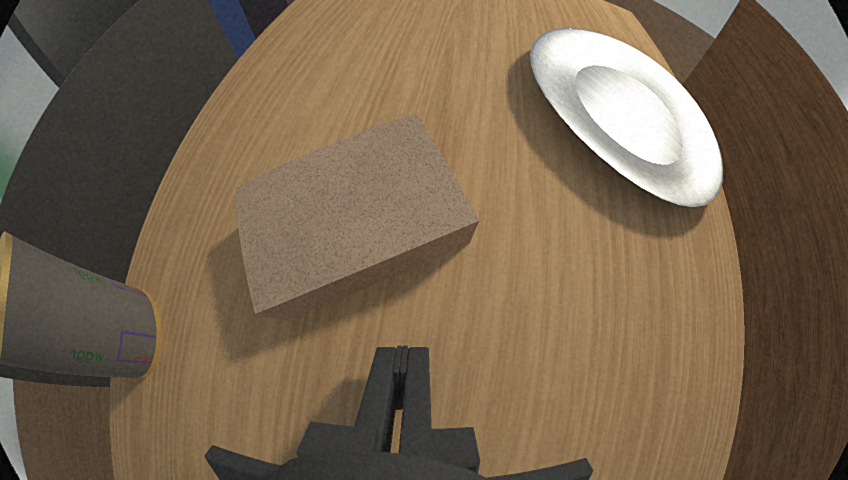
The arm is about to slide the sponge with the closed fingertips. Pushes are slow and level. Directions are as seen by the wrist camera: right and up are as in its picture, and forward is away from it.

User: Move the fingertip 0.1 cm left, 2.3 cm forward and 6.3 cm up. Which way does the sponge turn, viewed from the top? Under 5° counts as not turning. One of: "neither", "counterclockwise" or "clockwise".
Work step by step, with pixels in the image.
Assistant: The push goes from (403, 364) to (403, 224).
In the image, it goes mostly up.
The center of mass is at (346, 214).
The push's line passes right of the center of mass.
Pushing up, right of the center of mass, turns it counterclockwise.
Answer: counterclockwise

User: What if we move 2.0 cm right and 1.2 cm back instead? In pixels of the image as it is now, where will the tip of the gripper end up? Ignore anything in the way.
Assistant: (450, 376)
